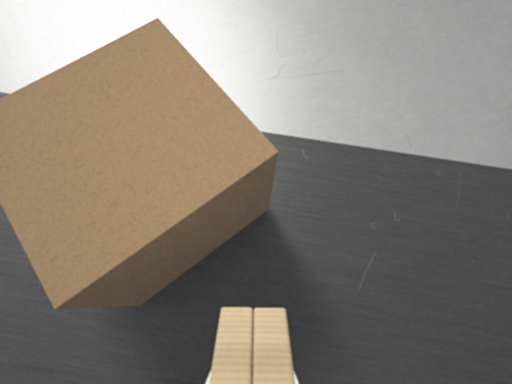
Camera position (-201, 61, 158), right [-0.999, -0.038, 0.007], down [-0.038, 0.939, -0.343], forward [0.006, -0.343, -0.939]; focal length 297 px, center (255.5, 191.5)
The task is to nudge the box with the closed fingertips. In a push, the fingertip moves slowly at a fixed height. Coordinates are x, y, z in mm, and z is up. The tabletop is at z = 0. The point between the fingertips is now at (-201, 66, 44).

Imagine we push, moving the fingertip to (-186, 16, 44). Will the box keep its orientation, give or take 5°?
No.

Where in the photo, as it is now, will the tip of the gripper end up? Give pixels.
(223, 183)

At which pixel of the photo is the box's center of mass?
(148, 174)

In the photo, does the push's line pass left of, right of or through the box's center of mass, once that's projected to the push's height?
Right of it

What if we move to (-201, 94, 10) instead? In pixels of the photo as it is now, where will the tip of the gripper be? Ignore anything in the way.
(250, 383)
